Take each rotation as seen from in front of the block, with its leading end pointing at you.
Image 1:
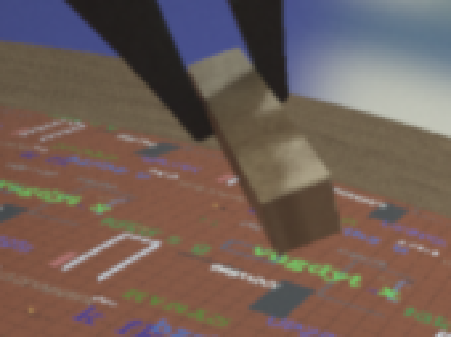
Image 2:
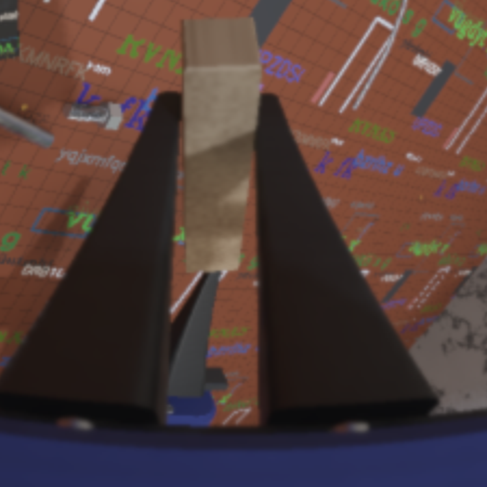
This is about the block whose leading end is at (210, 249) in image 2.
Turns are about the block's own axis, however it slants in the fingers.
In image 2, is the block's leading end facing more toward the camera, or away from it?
away
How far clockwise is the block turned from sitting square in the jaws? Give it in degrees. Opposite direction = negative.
5
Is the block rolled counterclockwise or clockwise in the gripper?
clockwise
